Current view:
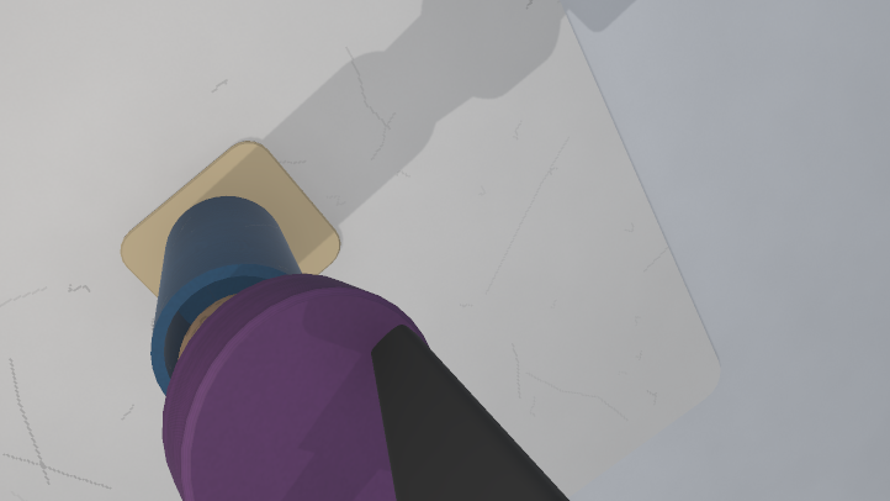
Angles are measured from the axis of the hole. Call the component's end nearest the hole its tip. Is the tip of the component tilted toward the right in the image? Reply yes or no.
no
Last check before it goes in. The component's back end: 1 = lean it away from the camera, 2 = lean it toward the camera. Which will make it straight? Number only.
1
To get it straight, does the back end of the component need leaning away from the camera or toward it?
Away from the camera
